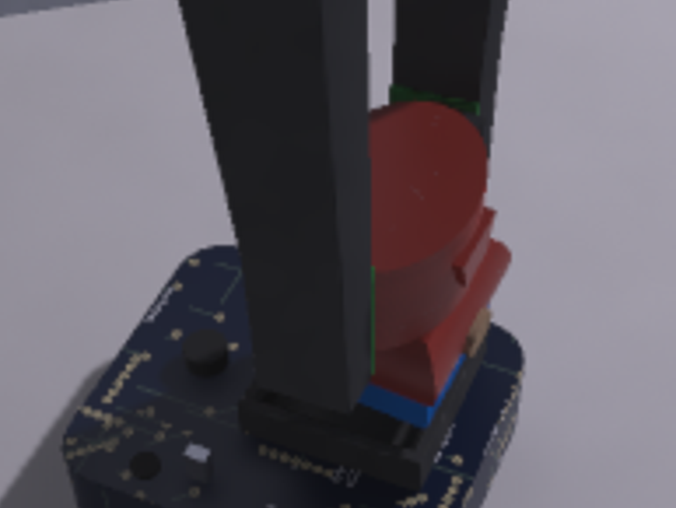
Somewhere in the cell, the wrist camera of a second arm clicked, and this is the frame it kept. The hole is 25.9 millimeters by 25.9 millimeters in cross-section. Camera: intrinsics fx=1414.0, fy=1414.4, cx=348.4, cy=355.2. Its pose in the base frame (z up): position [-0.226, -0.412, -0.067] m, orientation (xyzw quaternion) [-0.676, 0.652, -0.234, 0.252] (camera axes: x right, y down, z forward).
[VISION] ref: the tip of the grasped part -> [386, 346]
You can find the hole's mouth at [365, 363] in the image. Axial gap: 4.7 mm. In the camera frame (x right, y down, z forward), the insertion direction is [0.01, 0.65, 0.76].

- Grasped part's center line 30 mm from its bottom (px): [392, 223]
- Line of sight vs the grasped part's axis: 36°
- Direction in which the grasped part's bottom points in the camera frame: [-0.01, 0.59, 0.81]
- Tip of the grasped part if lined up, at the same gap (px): [365, 344]
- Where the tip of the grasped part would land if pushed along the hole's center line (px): [386, 364]

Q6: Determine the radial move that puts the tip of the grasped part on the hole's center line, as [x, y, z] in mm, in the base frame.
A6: [0.3, 3.4, 0.0]

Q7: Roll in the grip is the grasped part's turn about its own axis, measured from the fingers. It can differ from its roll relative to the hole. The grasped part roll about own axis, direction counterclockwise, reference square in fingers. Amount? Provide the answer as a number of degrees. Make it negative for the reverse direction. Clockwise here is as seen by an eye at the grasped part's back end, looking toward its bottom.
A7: -3

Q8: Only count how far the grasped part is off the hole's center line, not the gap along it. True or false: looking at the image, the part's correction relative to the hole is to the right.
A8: False

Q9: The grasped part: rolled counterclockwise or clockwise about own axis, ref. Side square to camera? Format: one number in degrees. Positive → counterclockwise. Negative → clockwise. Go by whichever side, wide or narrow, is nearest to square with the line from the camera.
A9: -23

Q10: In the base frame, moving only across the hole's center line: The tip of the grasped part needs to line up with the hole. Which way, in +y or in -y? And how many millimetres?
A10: +y, 3.4 mm

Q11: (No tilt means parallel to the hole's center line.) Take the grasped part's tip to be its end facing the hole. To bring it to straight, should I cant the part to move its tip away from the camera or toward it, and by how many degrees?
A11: Tip toward the camera, 4°

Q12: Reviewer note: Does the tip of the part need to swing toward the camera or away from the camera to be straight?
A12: The tip needs to swing 4° toward the camera.

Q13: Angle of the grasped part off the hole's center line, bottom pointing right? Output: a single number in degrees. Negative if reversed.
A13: -1

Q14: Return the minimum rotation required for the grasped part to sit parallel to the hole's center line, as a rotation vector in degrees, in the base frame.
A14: [-1, 4, 0]

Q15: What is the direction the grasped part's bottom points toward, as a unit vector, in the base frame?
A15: [0.08, 0.02, -1.00]
